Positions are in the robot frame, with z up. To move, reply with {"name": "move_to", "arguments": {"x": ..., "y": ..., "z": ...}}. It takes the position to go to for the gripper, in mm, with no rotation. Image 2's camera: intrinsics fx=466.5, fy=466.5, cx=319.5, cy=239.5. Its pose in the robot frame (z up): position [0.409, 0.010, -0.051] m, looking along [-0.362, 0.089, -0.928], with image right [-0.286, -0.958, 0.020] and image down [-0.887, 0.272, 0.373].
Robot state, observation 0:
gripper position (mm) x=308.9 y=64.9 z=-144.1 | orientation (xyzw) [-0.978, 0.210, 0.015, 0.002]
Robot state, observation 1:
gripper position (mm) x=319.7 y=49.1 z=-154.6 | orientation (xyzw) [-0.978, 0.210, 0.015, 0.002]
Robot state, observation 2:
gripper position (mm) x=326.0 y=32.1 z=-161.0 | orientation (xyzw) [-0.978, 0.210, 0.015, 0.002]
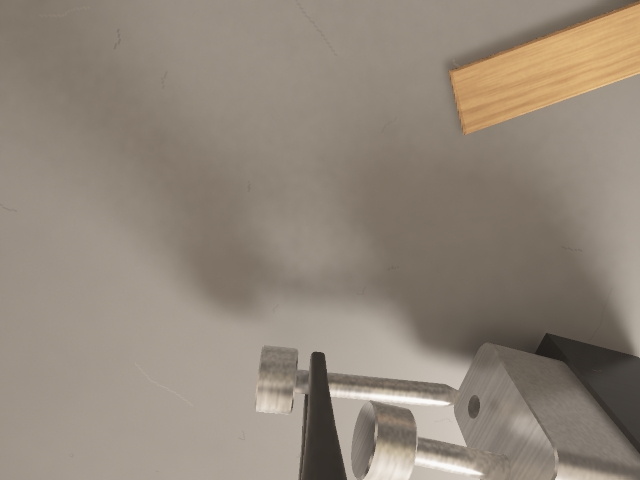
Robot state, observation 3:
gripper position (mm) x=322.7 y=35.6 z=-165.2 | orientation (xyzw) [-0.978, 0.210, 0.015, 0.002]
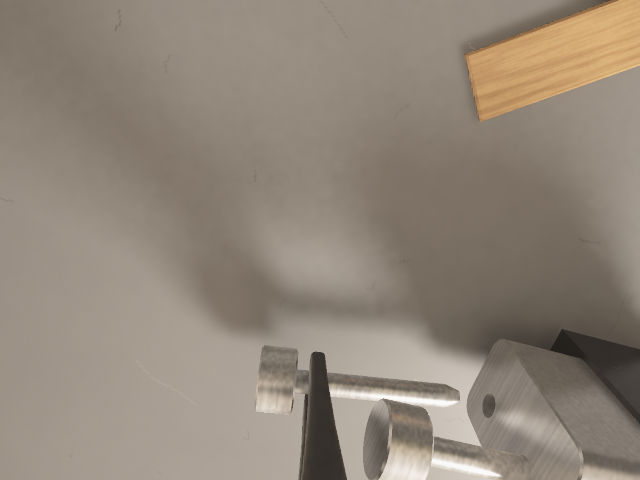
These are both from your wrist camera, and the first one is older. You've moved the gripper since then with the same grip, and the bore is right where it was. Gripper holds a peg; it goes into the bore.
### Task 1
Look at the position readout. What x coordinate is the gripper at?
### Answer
322.7

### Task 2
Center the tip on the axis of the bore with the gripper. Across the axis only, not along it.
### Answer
{"name": "move_to", "arguments": {"x": 325.2, "y": 34.0, "z": -160.5}}

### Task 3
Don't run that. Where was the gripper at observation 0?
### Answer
x=308.9 y=64.9 z=-144.1
